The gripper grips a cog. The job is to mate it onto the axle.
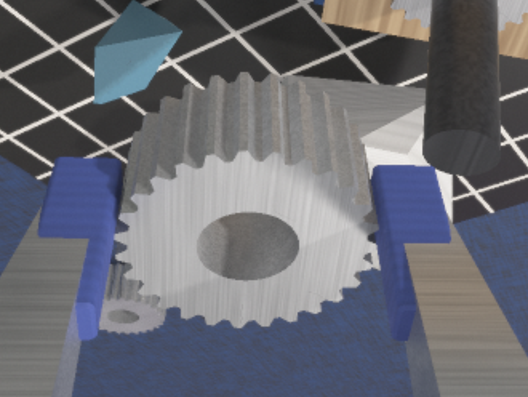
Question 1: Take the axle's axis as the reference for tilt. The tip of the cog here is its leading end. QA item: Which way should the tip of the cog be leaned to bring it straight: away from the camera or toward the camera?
The tip should be leaned 11° toward the camera.

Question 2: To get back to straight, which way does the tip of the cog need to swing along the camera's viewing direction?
Toward the camera

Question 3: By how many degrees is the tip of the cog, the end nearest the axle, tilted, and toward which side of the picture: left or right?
12° to the left

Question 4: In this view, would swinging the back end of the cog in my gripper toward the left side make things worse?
No

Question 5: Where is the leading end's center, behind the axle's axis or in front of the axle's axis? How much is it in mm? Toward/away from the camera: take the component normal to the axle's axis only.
in front, 0.6 mm

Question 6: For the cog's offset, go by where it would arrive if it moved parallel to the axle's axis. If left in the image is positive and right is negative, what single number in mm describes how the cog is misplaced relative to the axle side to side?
+34.5 mm

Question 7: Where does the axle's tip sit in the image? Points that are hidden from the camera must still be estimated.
(461, 153)

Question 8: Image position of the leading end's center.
(248, 165)

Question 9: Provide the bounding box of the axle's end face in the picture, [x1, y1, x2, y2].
[422, 129, 500, 175]

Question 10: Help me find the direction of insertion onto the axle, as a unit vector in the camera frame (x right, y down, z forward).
[0.16, -0.70, 0.69]

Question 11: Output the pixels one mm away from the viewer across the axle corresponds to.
3.6

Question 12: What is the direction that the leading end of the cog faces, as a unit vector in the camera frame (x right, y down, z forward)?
[-0.05, -0.56, 0.82]

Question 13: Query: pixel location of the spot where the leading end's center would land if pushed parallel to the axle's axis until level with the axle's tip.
(258, 121)

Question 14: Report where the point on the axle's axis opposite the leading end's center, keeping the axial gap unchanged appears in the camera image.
(460, 199)

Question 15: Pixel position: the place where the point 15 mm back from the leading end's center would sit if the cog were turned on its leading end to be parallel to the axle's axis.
(227, 247)

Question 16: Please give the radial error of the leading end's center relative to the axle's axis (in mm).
34.5 mm
